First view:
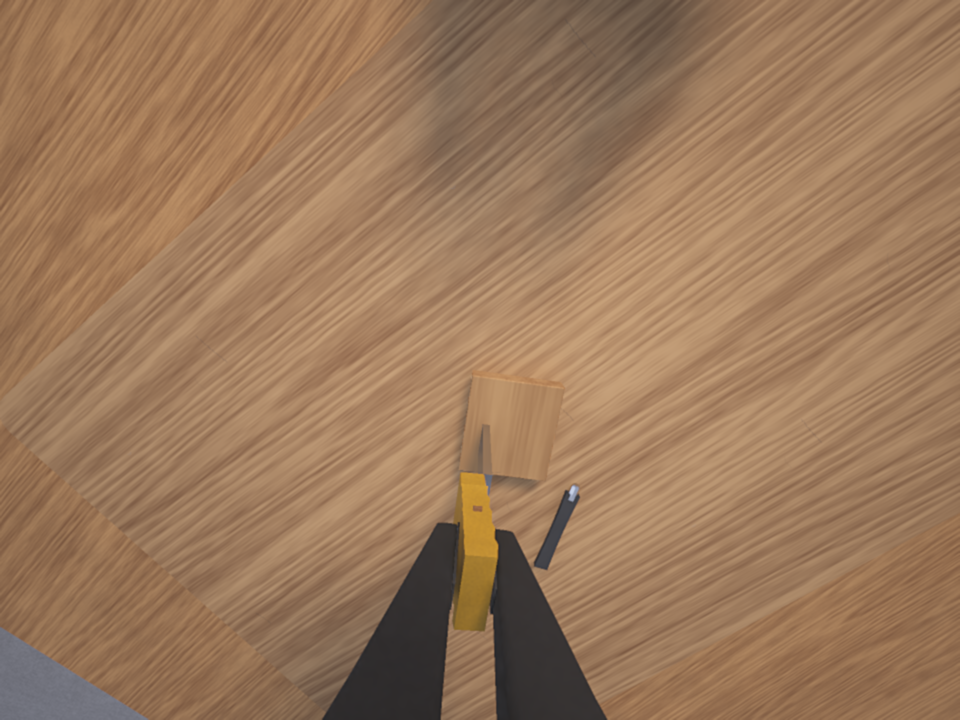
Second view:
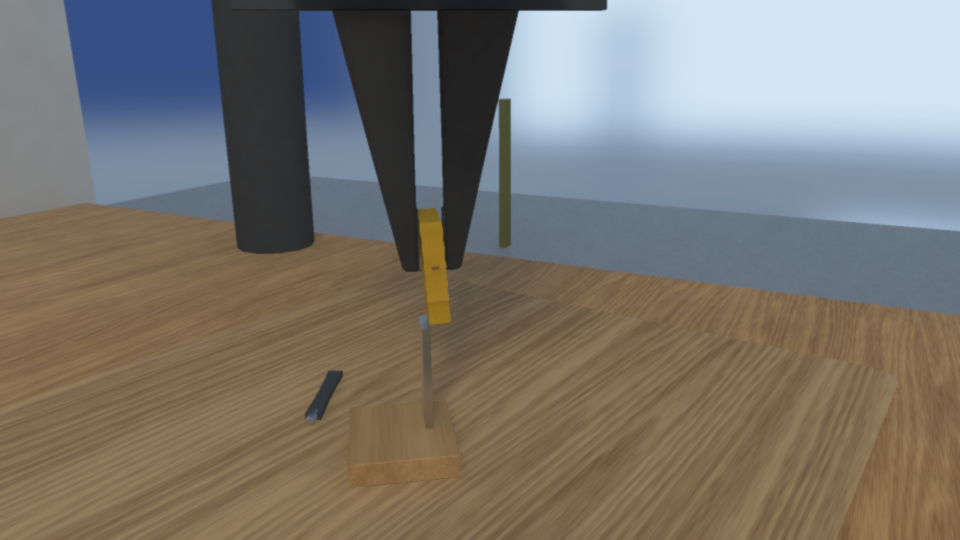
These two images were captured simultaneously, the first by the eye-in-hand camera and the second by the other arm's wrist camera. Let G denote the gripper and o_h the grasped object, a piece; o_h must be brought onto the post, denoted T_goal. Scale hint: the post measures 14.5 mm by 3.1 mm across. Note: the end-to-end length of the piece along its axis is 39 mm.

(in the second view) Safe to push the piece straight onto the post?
No. Swing the piece's tail end 3.7° right and 2.8° farther from the camera, pivoting on its leading end. Shift the piece 5.1 mm left and 1.8 mm closer to the camera. Then slide it straight on.
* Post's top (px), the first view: (484, 493)
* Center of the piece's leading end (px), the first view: (468, 499)
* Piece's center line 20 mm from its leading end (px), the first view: (471, 539)
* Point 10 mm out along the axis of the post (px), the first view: (484, 512)
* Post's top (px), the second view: (424, 322)
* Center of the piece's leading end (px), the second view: (437, 314)
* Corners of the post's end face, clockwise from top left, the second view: (419, 316), (427, 315), (430, 329), (422, 329)
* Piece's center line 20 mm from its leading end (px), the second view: (432, 264)
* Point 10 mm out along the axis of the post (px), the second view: (423, 297)
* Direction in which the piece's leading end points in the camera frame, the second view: [0.07, 0.94, 0.33]
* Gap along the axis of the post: 2.4 mm
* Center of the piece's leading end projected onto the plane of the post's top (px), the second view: (438, 320)
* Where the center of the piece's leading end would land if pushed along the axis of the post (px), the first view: (468, 495)
